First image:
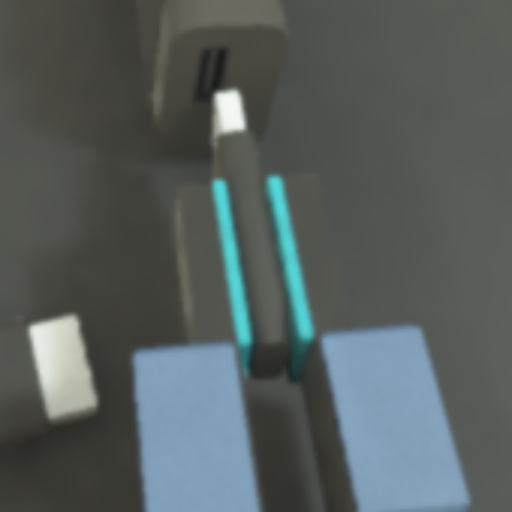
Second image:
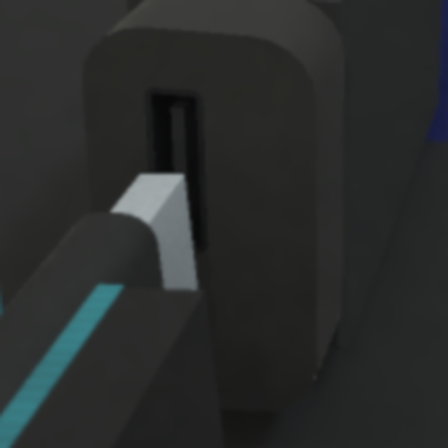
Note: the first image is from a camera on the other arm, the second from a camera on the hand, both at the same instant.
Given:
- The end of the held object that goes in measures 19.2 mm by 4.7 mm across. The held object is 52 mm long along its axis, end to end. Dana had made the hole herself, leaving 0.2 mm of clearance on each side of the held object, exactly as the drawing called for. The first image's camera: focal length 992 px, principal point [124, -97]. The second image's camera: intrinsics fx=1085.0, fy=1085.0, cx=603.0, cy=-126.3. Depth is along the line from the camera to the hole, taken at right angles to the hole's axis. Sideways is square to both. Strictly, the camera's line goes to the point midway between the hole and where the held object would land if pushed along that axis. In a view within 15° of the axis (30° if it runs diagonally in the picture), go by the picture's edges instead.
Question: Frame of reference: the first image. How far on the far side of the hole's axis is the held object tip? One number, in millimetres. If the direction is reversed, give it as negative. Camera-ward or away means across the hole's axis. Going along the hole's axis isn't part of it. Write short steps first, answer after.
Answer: The first image: tip at [224, 116], hole at [210, 75]
The second image: tip at [172, 251], hole at [177, 172]
Let g be the gap along the axis, d the offset away from the first image's camera, and s the offset to the right in the first image
s ≈ 1.5 mm
In the first image it looks 9.2 mm out along the axis: 0.83 g + 0.56 d = 9.2
In the second image it looks 4.7 mm across the axis (right is positive): 0.71 d + 0.7 s = 4.7
Solving: g = 7.6 mm, d = 5.1 mm
So: 5.1
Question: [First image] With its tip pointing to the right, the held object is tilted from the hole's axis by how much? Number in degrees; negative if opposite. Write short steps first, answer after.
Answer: Tip at [224, 116]
50 mm back along its center line: [267, 349]
If it were straight, that would be at [265, 350]
The difference has a component of 2.2 px to the right
At about 5.45 px/mm, that's 2.2 / 5.45 = 0.4 mm
Its back end leans asin(0.4 / 50) = 0° that way
So: 0
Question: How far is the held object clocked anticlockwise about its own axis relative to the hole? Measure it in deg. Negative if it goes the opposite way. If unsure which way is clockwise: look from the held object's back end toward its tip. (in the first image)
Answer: 4
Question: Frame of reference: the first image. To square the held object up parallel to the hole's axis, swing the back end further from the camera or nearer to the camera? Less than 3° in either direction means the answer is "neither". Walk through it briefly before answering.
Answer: If it were straight, the held object would be seen about 58° from end-on
It's seen about 58° from end-on
Its back end leans 58 - 58 = 0°
So: neither
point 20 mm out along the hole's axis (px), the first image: [224, 155]
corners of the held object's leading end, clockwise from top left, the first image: [215, 92], [237, 90], [233, 138], [212, 140]
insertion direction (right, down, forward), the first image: [-0.08, -0.71, 0.70]
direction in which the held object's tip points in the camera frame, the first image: [-0.09, -0.71, 0.70]
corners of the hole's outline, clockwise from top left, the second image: [150, 92], [196, 96], [202, 248], [158, 244]
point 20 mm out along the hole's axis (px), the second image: [91, 286]
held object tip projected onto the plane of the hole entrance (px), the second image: [200, 209]
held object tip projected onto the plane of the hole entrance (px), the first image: [219, 87]
